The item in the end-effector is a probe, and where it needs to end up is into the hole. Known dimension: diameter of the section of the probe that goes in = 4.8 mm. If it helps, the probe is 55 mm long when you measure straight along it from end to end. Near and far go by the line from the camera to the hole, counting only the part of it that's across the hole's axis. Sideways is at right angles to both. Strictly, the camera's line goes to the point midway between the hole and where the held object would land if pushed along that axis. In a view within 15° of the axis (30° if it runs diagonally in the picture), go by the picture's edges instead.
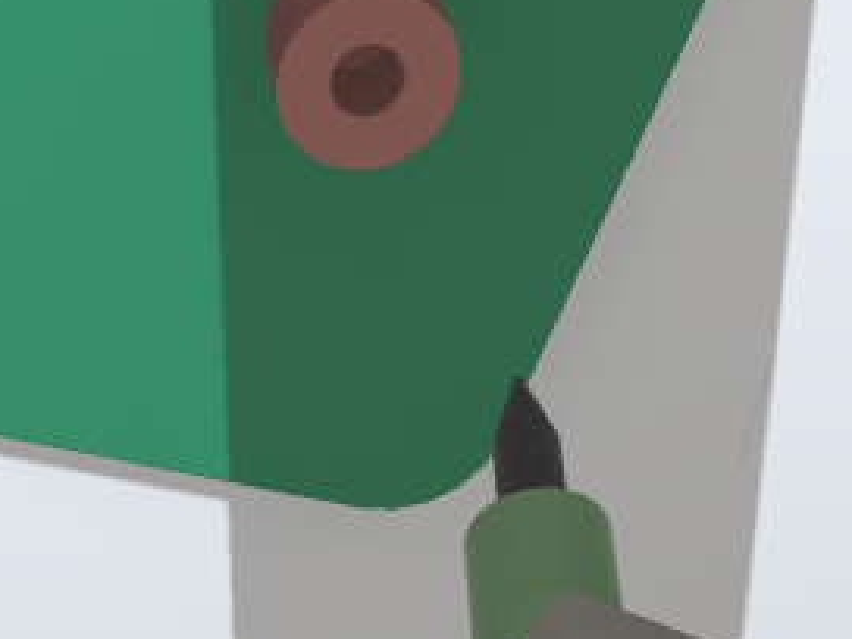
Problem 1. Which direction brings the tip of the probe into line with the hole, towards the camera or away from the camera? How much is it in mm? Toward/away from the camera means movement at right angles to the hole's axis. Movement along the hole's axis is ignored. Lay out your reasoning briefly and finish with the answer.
Tip at (518, 379), hole at (367, 82)
Gap along the axis ≈ 43.9 mm
Pushed straight in, it lands at (431, 122)
Its miss has a component of 61.4 px away from the camera
Scale that way ≈ 10.49 px/mm
Offset = 61.4 / 10.49 = 5.9 mm
Final answer: Towards, 5.9 mm

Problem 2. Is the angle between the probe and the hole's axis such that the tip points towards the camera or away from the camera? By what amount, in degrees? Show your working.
Tip at (518, 379)
20 mm back along its center line: (540, 571)
If it were straight, that would be at (570, 536)
The difference has a component of 26.4 px away from the camera
At about 11.71 px/mm, that's 26.4 / 11.71 = 2.3 mm
Its tail end leans asin(2.3 / 20) = 7° that way, so its tip points towards the camera
Final answer: Towards, 7°

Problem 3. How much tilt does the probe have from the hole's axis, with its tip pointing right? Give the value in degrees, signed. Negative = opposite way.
7
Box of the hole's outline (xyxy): [331, 46, 404, 117]
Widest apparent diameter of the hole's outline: 76 px
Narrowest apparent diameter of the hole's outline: 67 px
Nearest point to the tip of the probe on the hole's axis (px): (442, 334)
